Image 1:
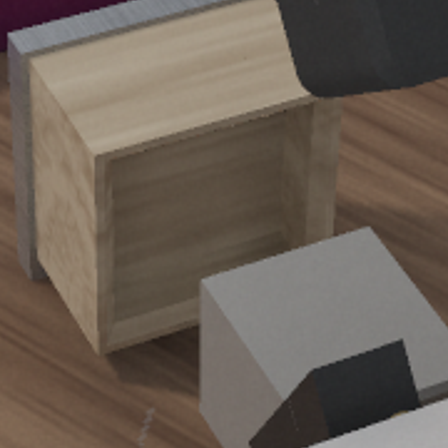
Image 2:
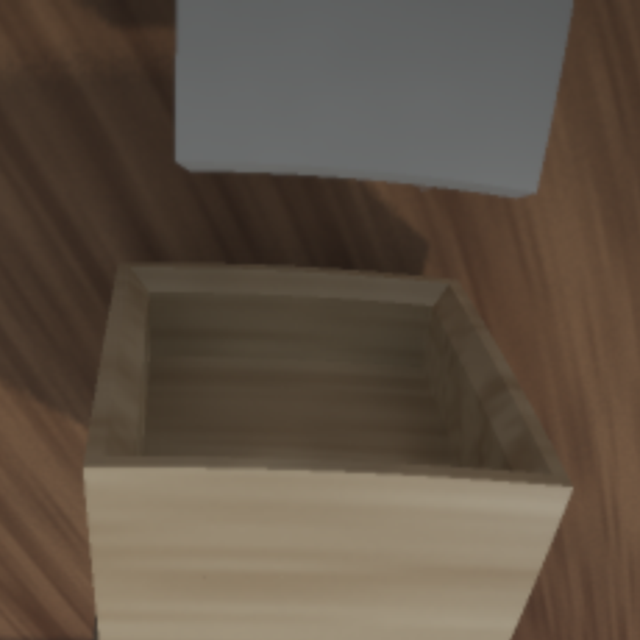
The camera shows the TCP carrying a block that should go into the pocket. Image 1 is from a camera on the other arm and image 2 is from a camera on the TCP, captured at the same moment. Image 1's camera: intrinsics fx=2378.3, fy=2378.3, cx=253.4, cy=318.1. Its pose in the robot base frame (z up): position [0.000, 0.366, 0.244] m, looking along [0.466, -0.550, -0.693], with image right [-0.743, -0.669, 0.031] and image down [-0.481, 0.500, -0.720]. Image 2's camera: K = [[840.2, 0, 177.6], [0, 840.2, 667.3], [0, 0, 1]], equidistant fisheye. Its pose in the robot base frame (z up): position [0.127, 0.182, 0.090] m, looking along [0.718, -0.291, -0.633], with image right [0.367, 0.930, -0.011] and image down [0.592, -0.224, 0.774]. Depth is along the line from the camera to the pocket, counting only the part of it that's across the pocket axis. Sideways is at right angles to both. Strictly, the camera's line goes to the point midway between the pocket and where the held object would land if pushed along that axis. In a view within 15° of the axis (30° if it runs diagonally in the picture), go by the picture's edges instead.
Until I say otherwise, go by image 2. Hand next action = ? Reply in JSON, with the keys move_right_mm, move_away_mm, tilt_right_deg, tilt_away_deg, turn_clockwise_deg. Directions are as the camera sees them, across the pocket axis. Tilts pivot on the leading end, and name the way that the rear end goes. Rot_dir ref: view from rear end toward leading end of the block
{"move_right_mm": 0.1, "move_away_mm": -0.9, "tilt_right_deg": 0, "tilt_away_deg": 0, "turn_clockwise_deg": 1}
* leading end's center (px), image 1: [280, 315]
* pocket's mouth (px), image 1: [218, 223]
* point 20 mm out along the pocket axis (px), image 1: [282, 313]
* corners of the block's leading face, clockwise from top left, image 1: [204, 278], [359, 229], [350, 350], [203, 399]
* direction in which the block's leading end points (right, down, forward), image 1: [-0.44, -0.63, 0.64]
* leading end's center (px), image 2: [333, 137]
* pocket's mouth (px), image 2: [312, 347]
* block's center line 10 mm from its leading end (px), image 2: [344, 19]
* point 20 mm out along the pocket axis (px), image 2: [335, 133]
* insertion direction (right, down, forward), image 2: [-0.01, 0.63, 0.77]
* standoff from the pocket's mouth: 19.5 mm
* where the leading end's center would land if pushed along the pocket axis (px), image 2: [312, 342]
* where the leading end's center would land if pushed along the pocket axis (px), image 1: [218, 228]
